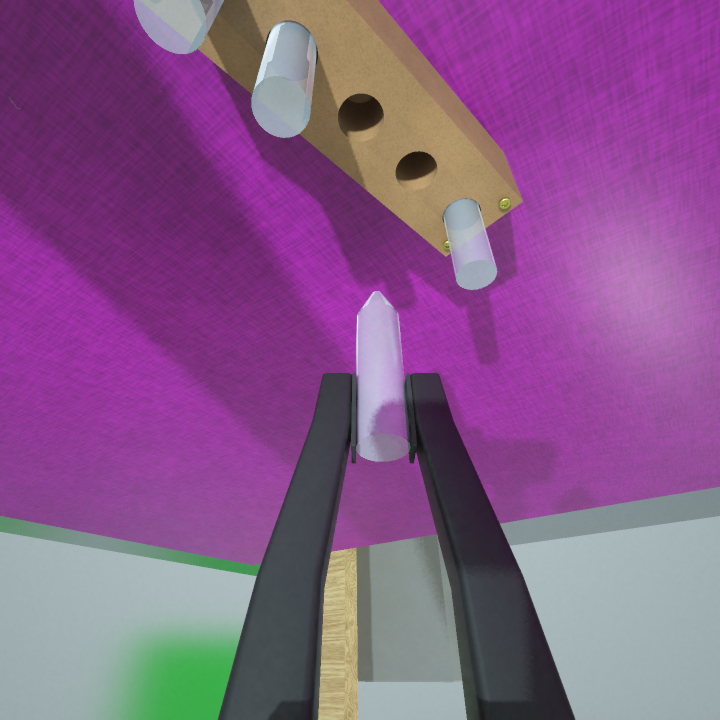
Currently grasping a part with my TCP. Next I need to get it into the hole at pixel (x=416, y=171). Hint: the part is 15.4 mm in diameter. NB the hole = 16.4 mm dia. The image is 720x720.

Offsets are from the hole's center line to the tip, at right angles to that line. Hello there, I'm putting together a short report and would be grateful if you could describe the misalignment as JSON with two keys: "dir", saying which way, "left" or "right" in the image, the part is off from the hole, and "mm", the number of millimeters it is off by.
{"dir": "left", "mm": 20.0}
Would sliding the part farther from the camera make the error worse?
Yes
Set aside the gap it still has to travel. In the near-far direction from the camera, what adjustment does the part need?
Move it nearer the camera.
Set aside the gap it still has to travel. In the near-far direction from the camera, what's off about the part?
It's too far from the camera.
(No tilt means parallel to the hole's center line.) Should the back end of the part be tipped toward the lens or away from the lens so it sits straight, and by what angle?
Away from the lens, 7°
